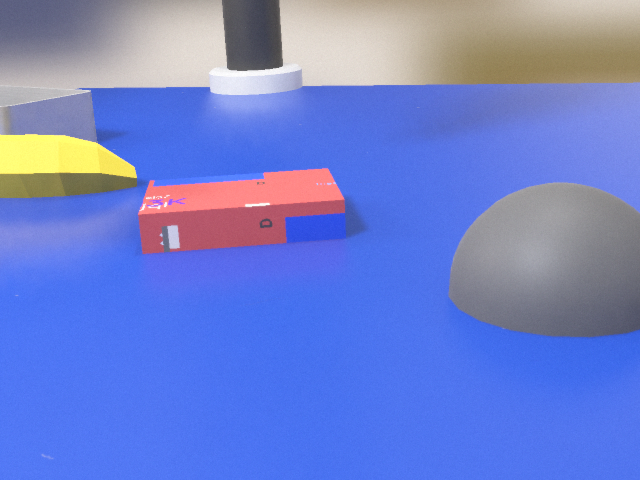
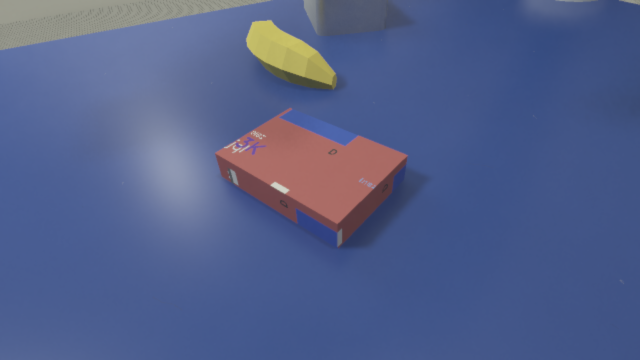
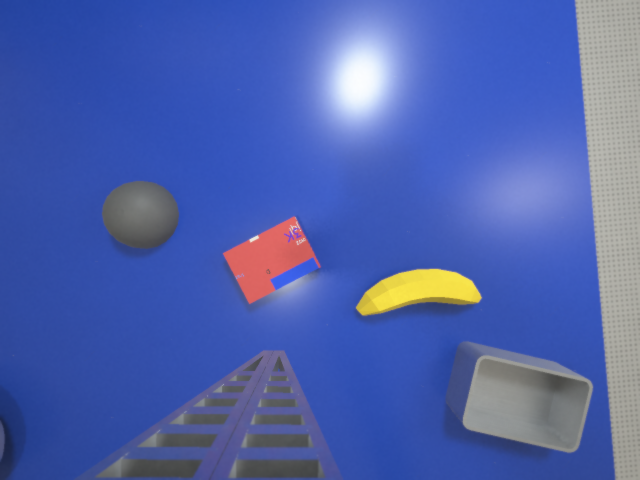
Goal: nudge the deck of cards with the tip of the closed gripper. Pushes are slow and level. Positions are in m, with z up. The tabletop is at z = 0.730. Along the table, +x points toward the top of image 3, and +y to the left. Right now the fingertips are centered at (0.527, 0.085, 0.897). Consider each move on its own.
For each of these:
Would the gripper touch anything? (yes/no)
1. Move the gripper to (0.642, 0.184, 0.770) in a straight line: no
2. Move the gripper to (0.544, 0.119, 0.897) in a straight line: no
